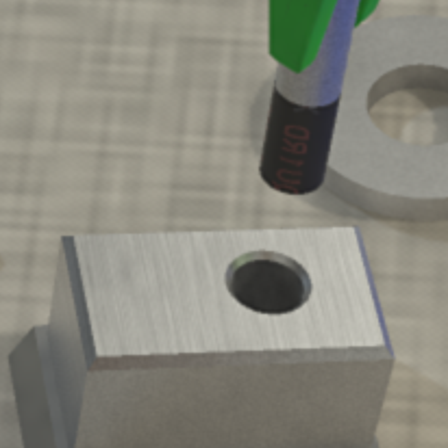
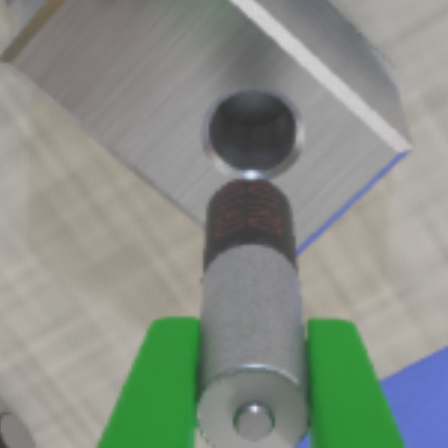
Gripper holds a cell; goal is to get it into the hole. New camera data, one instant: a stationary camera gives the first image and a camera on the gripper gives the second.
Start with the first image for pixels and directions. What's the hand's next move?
It's lined up and straight, so slide it straight in.
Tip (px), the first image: (291, 173)
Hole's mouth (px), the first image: (268, 282)
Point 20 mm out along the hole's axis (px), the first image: (287, 197)
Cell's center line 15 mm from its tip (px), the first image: (304, 103)
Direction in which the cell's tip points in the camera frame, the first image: [-0.11, 0.67, 0.73]
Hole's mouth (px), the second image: (252, 134)
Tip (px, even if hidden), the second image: (249, 216)
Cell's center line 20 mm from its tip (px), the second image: (251, 293)
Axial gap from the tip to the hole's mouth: 25.7 mm
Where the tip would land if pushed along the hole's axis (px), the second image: (250, 135)
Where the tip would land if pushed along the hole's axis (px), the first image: (267, 283)

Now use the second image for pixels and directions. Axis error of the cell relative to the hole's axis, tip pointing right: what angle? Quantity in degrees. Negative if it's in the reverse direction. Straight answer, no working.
-1
